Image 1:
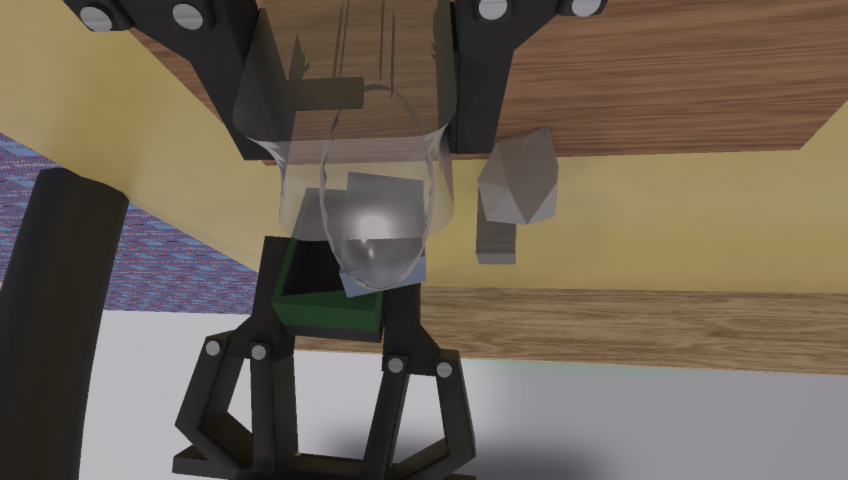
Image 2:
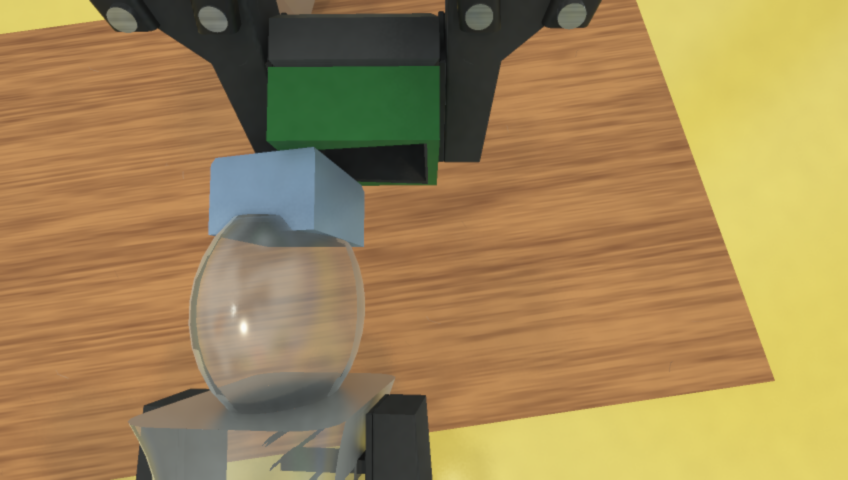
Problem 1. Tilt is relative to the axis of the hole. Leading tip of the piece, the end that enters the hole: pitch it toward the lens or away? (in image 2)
Toward the lens
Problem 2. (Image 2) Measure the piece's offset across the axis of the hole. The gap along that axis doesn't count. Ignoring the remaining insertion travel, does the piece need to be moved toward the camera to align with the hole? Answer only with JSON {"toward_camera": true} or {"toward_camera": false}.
{"toward_camera": true}
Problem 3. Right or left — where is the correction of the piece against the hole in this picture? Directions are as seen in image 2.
Right
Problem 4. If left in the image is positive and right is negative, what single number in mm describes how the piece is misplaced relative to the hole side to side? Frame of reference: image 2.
+16.3 mm
